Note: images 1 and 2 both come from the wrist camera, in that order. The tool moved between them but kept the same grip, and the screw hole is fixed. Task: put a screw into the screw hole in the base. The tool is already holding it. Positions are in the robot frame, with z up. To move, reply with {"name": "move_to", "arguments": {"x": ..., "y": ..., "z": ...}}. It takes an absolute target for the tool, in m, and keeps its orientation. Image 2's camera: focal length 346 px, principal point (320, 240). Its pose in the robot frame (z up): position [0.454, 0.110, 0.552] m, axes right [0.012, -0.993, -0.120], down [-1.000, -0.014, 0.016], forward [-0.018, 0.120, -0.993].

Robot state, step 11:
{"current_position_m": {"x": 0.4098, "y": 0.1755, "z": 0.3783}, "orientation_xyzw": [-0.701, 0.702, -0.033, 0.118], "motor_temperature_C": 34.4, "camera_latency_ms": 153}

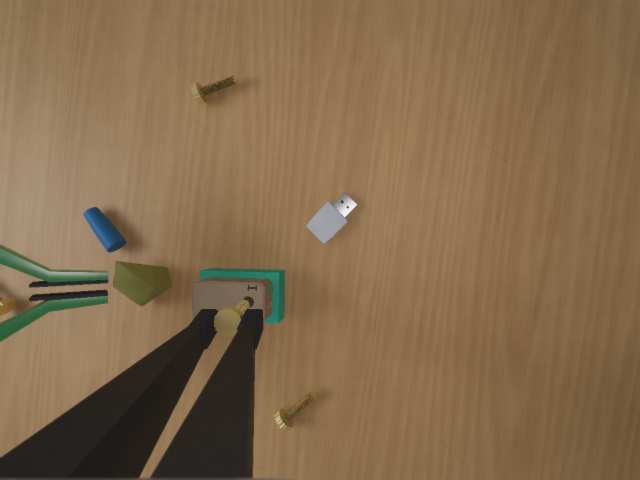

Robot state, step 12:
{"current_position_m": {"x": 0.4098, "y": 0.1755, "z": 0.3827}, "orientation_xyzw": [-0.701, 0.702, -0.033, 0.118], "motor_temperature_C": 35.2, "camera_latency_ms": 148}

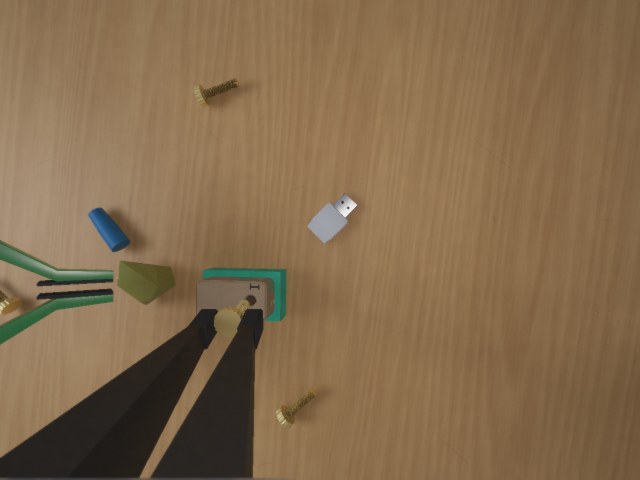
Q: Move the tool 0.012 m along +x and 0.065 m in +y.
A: {"name": "move_to", "arguments": {"x": 0.4218, "y": 0.2405, "z": 0.3827}}
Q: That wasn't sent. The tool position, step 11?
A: {"x": 0.4098, "y": 0.1755, "z": 0.3783}
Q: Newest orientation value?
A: [-0.701, 0.702, -0.033, 0.118]
